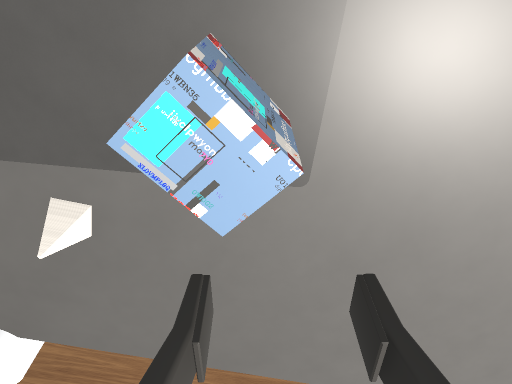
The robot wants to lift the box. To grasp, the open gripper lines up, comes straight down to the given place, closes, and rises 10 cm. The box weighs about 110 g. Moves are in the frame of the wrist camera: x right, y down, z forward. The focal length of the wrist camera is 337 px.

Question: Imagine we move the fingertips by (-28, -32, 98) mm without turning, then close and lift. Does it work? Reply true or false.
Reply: false
